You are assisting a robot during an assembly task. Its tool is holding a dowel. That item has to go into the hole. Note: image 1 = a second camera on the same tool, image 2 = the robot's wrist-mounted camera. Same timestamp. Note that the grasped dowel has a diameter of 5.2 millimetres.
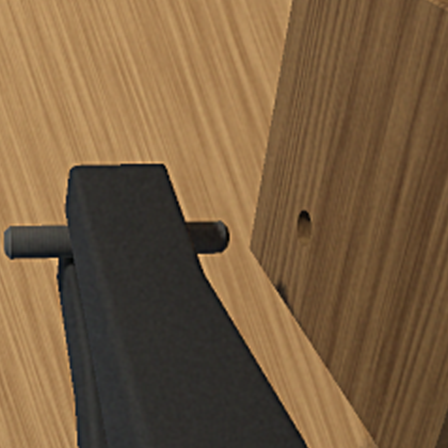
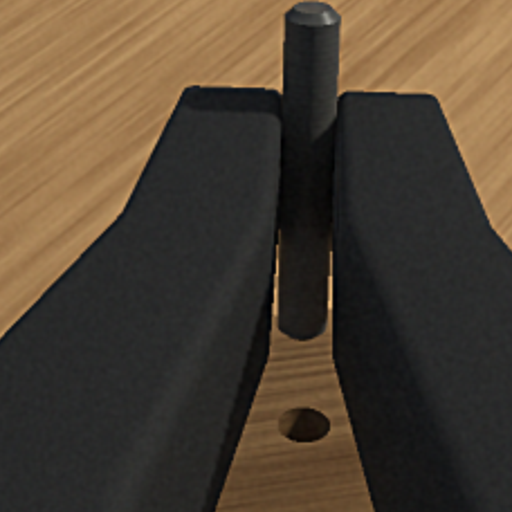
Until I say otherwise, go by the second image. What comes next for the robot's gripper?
Shift the dowel 0.5 mm right and 1.0 mm away from the camera. Then guide it straight in.
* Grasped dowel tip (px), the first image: (225, 236)
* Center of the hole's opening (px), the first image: (304, 227)
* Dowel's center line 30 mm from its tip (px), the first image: (35, 242)
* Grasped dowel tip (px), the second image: (301, 331)
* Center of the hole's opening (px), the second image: (303, 424)
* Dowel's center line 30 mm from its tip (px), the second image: (311, 57)
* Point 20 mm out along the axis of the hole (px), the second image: (309, 264)
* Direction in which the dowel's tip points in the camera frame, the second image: [-0.02, 0.92, 0.39]
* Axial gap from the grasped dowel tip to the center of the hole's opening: 12.6 mm
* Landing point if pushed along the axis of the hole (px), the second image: (298, 430)
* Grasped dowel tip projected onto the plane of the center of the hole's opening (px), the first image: (305, 234)
